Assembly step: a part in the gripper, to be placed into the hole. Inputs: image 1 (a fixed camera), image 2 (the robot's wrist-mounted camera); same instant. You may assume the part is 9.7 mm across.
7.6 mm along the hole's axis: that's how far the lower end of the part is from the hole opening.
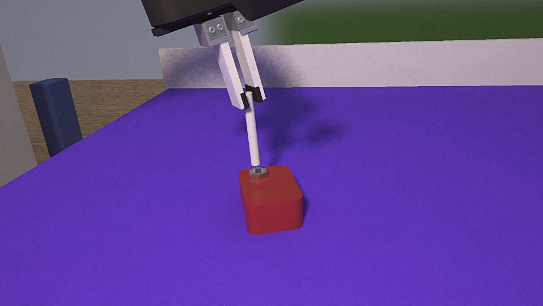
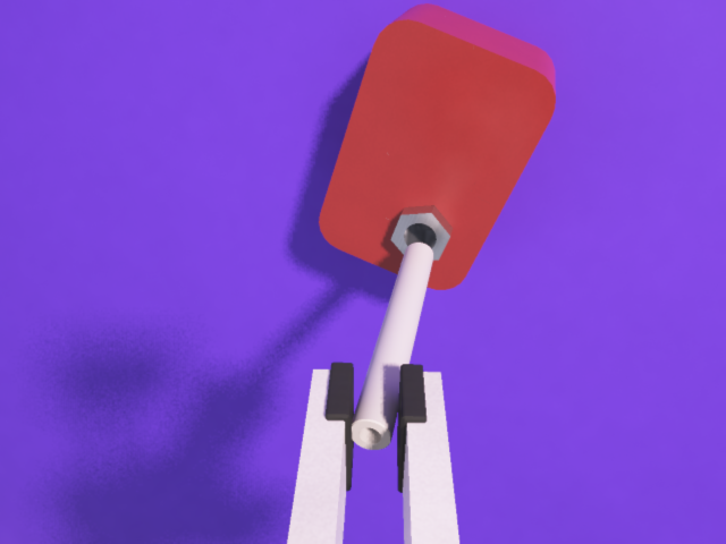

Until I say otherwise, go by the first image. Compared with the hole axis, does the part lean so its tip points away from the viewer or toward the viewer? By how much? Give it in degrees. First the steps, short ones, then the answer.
If it were straight, the part would be seen about 66° from end-on
It's seen about 65° from end-on
Its back end leans 66 - 65 = 1° toward the viewer, so its tip points away from the viewer
=> Away, 1°
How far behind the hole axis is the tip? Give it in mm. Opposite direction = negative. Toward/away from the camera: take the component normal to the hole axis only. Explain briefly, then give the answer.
The first image: tip at (255, 163), hole at (258, 170)
The second image: tip at (419, 255), hole at (420, 237)
Let g be the gap along the axis, d the offset away from the first image's camera, and s the offset to the right in the first image
s ≈ -2.1 mm
In the first image it looks 7.6 mm out along the axis: 0.9 g + 0.43 d = 7.6
In the second image it looks 5.5 mm out along the axis: 0.5 g + 0.85 d - 0.14 s = 5.5
Solving: g = 7.7 mm, d = 1.6 mm
=> +1.6
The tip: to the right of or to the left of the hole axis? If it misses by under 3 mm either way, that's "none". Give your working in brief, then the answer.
Tip at (255, 163), hole at (258, 170)
Gap along the axis ≈ 7.6 mm
Pushed straight in, it lands at (256, 170)
Its miss has a component of 1.9 px to the left
Scale that way ≈ 0.91 px/mm
Offset = 1.9 / 0.91 = 2.1 mm
=> none
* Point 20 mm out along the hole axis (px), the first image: (257, 153)
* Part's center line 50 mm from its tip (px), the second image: (393, 350)
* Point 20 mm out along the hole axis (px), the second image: (408, 267)
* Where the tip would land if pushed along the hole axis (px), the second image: (423, 244)
